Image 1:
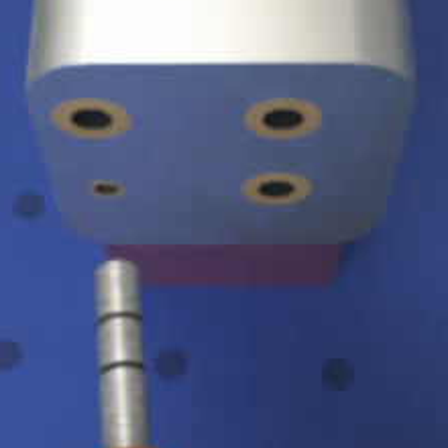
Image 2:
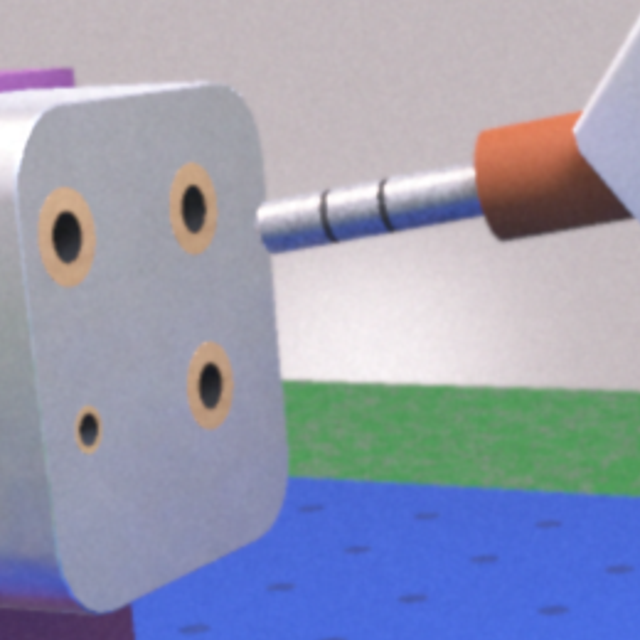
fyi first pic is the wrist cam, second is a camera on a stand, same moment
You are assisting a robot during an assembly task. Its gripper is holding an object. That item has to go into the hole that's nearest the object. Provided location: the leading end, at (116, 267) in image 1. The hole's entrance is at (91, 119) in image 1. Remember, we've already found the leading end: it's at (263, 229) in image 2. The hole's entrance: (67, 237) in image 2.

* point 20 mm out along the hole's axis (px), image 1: (83, 236)
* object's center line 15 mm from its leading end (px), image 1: (122, 361)
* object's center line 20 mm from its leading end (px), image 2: (415, 201)
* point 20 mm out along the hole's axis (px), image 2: (205, 235)
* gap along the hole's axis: 25.0 mm
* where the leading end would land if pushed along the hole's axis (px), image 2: (90, 231)
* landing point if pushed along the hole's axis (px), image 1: (124, 119)
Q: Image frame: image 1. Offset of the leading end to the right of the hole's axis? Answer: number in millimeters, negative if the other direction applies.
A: 5.1
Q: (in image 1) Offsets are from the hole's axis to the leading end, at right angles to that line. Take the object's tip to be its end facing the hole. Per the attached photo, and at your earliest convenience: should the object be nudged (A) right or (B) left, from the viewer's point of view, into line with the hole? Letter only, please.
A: B
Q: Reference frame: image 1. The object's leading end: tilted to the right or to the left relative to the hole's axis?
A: left
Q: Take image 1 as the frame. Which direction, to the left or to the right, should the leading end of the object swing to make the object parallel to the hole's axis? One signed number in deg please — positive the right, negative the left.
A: 5
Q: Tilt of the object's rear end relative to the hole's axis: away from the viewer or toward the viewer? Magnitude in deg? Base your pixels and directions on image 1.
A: 9° toward
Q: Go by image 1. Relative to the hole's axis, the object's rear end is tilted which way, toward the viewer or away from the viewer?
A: toward
